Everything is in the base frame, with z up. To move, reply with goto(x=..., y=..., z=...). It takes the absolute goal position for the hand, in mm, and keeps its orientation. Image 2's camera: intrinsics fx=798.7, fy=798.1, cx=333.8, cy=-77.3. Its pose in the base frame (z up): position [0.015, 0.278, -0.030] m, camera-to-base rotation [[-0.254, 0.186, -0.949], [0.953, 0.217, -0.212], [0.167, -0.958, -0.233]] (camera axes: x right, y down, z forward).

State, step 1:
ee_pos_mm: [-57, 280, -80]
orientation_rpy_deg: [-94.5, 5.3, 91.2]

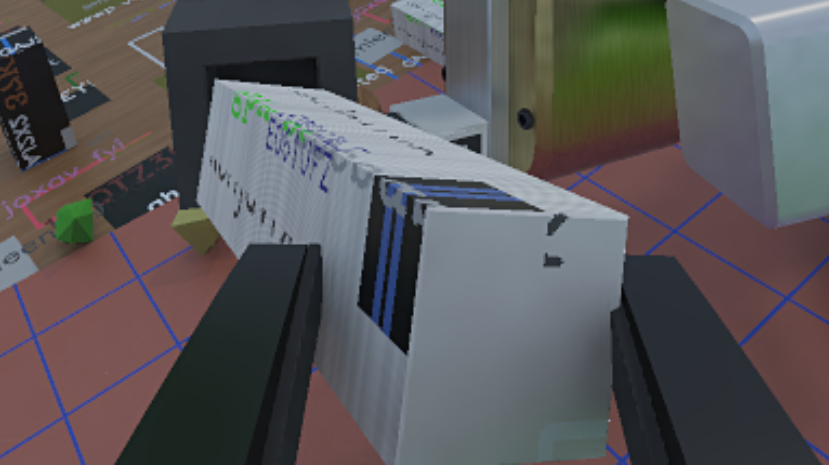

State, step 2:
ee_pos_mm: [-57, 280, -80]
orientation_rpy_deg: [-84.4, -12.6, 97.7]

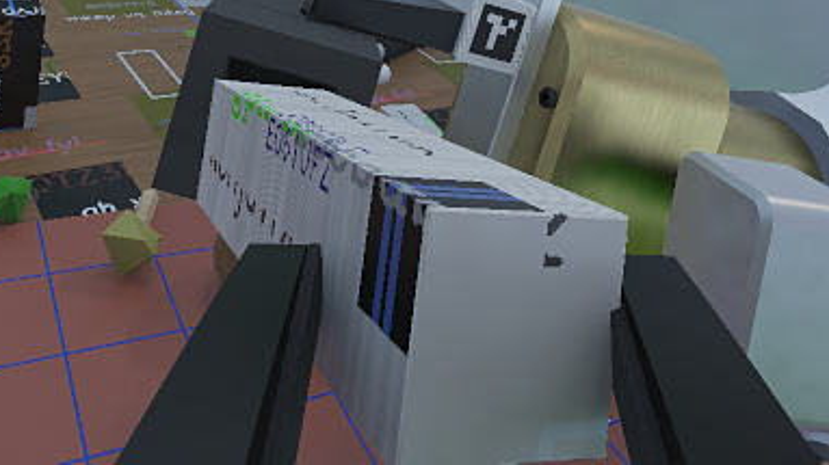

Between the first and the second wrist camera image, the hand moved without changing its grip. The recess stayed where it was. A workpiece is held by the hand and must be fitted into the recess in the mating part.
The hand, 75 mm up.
goto(x=-57, y=280, z=-5)
